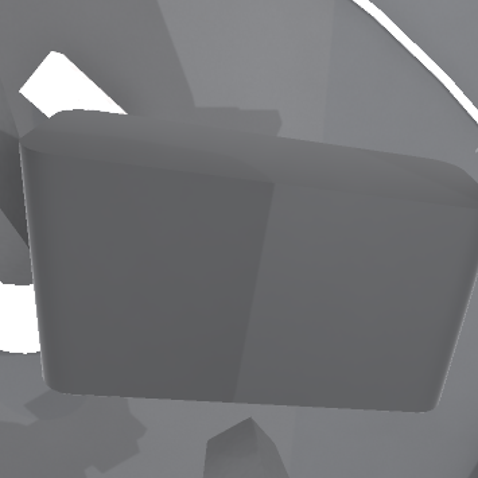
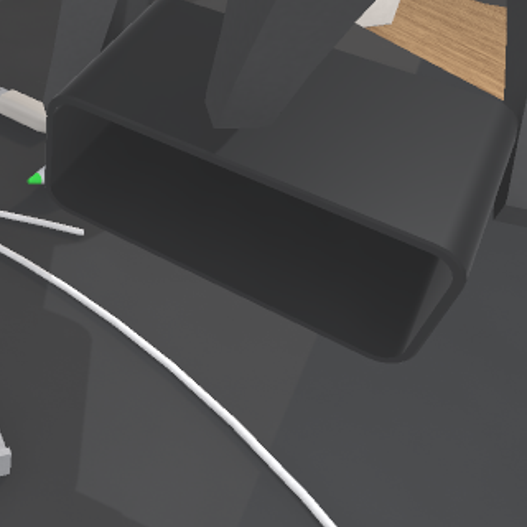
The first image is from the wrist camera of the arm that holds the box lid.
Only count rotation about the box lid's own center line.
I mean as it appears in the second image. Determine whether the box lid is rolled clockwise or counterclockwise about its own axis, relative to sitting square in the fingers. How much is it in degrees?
Clockwise, 5°
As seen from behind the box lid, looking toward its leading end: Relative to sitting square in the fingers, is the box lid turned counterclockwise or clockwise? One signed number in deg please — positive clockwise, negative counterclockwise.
-5
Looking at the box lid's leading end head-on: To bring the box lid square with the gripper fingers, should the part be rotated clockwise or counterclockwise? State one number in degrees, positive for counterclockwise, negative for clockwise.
5
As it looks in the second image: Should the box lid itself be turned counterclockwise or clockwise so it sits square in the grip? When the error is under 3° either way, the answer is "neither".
Counterclockwise
